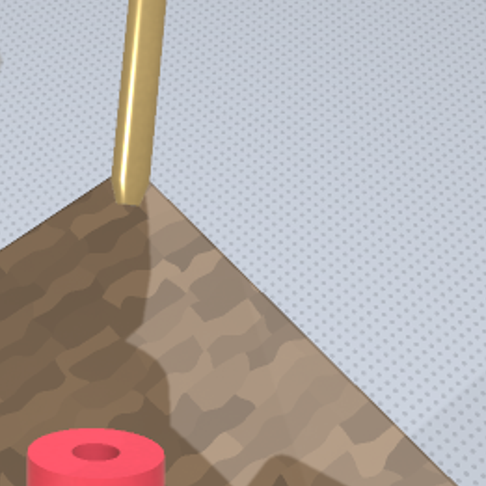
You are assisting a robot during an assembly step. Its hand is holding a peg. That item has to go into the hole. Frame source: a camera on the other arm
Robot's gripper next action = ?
Tilt the peg's tail end 5.5 degrees left and 10.2 degrees to the near side, pivoting on its leading end. Move the peg 4 mm left and 6 mm to the near side. Then slide it straight in.

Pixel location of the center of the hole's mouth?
(95, 451)

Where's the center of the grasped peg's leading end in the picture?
(127, 204)

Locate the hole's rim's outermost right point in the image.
(120, 452)

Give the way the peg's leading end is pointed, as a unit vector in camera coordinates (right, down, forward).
[-0.11, 0.98, -0.14]

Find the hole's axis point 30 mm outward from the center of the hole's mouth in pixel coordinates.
(96, 203)

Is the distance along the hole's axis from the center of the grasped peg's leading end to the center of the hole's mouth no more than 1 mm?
No

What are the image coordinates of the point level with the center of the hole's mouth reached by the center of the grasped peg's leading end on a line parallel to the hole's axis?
(127, 435)

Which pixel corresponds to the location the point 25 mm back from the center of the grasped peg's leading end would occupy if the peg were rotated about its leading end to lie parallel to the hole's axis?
(128, 4)

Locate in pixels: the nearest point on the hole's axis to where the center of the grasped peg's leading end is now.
(96, 212)
